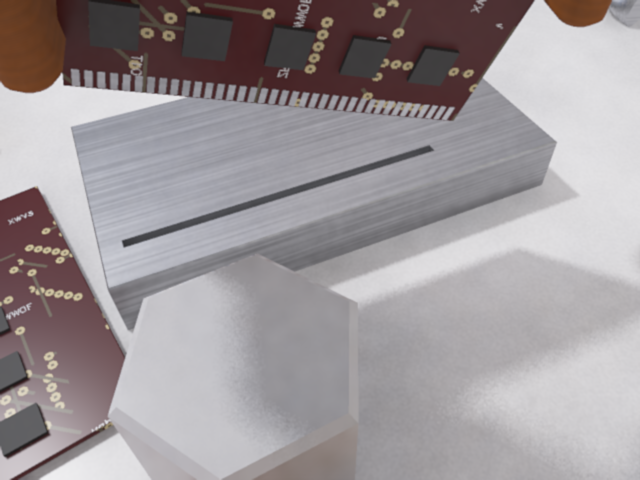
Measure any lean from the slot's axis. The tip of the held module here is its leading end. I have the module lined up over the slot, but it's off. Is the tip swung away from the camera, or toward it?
Away from the camera.
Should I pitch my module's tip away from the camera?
No.
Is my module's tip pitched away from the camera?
Yes.
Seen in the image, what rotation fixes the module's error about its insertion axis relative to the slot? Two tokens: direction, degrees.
anticlockwise 11.6
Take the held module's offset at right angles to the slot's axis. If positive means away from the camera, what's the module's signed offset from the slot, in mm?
-4.3 mm
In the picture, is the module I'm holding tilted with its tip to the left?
Yes
